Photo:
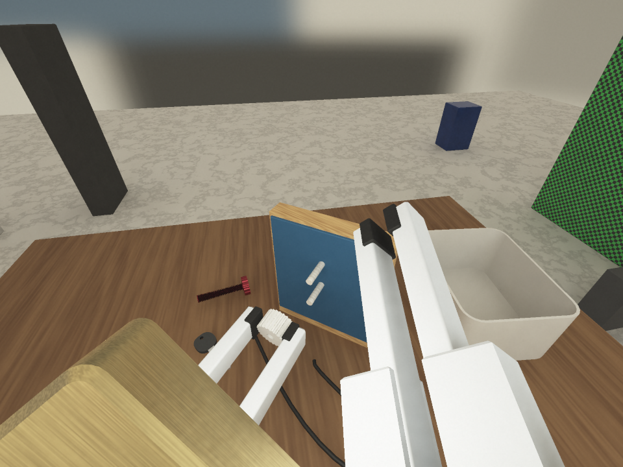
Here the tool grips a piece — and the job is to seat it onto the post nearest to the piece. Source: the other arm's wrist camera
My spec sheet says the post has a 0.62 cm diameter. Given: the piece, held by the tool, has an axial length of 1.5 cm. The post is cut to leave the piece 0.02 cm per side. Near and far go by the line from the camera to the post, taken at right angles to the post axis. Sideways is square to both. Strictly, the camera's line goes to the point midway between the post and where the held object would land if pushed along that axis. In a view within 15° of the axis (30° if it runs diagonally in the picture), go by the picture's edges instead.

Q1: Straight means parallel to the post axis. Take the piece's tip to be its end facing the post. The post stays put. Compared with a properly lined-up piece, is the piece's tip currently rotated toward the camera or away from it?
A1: The tip is rotated 10° toward the camera.
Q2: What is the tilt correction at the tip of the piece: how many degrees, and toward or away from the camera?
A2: 10° away from the camera
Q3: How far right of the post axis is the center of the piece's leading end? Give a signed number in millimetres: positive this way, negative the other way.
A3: 0
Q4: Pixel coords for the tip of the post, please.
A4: (309, 282)
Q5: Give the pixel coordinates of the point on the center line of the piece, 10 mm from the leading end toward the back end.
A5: (274, 331)
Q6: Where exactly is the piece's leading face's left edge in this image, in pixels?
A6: (270, 311)
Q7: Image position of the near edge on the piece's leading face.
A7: (285, 315)
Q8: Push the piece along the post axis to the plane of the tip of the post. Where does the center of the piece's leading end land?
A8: (308, 281)
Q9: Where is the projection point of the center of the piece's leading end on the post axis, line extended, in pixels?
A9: (282, 320)
